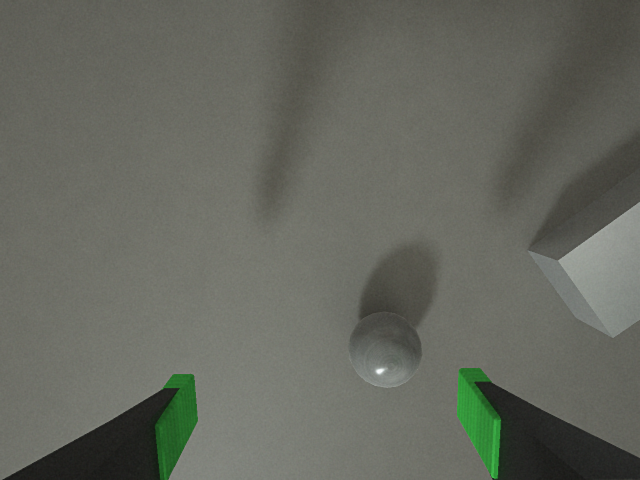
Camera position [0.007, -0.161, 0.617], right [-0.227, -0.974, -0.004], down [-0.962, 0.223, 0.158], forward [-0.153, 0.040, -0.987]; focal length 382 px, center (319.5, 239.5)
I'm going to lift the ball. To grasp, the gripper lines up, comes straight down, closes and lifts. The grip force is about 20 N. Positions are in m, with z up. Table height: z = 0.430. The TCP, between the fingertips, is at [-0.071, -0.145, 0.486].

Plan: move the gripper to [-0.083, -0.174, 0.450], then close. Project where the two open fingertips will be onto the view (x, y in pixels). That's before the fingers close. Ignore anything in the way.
[287, 365] and [495, 361]

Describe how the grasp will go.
It's held firmly, and lifts cleanly.

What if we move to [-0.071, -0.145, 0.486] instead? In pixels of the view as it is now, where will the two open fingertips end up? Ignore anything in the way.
[197, 397] and [457, 392]

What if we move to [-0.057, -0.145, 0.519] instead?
[145, 422] and [490, 415]
